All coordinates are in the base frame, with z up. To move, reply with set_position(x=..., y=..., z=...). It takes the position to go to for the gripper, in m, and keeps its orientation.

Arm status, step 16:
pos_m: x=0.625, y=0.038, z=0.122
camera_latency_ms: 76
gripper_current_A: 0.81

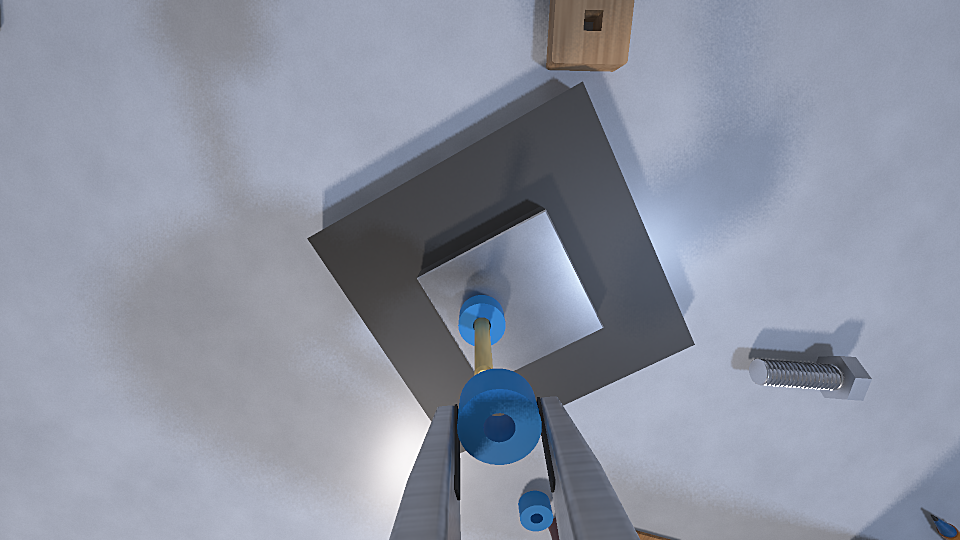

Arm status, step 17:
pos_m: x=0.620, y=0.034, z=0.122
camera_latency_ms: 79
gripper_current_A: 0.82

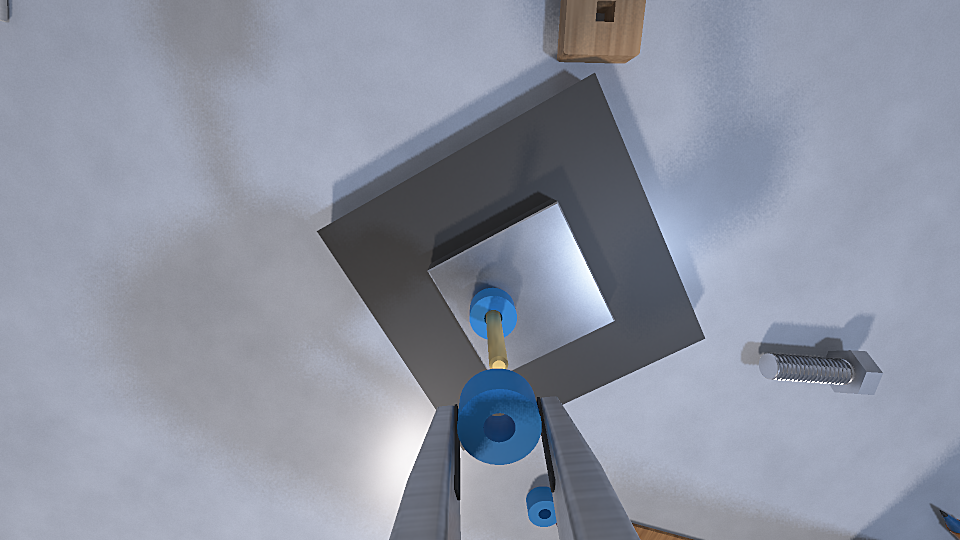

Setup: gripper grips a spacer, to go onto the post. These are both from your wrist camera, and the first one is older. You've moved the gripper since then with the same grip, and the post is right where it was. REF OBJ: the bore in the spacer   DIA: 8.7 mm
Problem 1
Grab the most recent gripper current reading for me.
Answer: 0.82 A

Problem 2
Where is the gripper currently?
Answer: x=0.620, y=0.034, z=0.122

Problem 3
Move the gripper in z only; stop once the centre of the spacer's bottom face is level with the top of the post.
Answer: set_position(x=0.620, y=0.034, z=0.096)

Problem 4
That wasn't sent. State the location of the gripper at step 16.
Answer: x=0.625, y=0.038, z=0.122
